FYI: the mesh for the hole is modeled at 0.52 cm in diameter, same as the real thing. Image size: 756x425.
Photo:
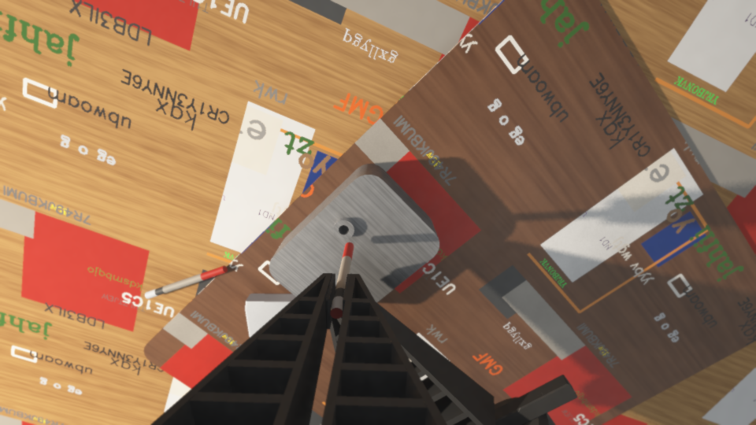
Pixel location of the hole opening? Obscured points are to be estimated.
(343, 230)
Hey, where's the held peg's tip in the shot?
(349, 246)
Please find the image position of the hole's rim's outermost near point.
(344, 225)
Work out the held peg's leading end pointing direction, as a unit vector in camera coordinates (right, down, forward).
[0.00, -0.32, 0.95]
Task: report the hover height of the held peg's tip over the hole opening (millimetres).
3.3 mm
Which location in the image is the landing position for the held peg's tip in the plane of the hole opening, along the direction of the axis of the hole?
(350, 243)
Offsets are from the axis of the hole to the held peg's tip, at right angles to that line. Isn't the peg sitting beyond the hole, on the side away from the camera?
Yes
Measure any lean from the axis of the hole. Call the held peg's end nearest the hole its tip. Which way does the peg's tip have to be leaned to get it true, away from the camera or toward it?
Toward
